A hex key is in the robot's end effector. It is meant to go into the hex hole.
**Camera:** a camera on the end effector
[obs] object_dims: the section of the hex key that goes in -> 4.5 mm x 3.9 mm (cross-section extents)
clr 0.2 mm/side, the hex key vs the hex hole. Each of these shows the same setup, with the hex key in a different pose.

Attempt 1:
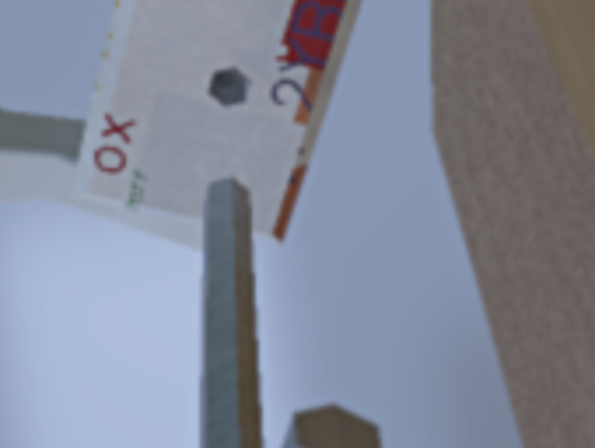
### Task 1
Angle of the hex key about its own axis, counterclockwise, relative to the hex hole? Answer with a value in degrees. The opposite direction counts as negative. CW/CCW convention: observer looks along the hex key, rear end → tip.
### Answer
+2

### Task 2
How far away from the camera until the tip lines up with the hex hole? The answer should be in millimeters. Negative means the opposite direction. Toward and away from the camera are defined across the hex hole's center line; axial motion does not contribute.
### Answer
-1.5

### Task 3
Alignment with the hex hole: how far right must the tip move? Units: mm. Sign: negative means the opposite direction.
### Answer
+0.5

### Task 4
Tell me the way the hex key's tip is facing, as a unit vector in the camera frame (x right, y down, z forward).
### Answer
[-0.04, -0.40, 0.92]

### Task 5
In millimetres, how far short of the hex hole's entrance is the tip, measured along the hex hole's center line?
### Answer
21.8 mm

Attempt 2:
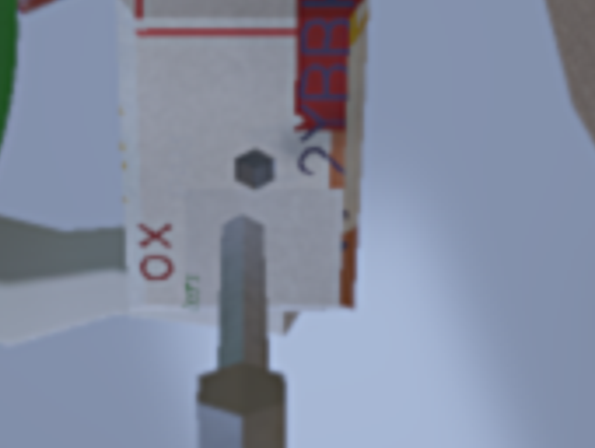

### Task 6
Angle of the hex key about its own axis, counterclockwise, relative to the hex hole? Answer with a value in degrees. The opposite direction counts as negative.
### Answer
+1

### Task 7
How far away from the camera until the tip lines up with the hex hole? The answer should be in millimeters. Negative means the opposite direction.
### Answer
0.0

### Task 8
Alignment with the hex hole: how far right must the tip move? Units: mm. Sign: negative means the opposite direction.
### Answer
+1.4

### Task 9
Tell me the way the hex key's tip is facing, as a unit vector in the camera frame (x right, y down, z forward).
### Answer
[-0.02, -0.32, 0.95]

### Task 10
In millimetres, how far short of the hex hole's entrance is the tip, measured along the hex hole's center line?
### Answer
14.0 mm

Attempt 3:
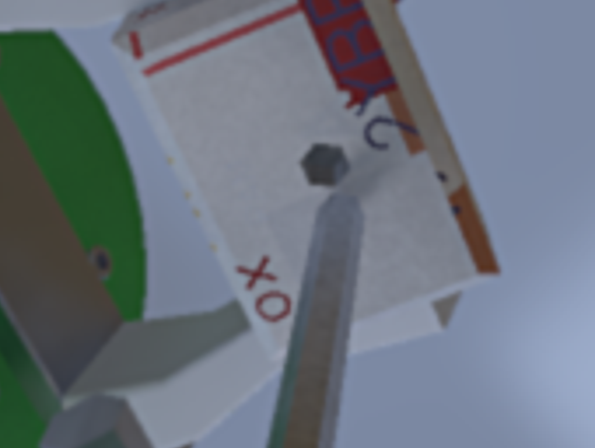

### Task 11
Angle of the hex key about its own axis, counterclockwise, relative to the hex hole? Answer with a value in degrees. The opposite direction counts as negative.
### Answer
-2

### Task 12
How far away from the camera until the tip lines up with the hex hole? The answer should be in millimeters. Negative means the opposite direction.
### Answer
-3.3

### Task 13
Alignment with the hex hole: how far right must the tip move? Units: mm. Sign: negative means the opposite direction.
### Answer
-1.4

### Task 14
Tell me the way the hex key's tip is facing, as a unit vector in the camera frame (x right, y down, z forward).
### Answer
[0.13, -0.36, 0.92]

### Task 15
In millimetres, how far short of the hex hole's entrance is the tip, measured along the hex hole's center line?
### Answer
3.7 mm
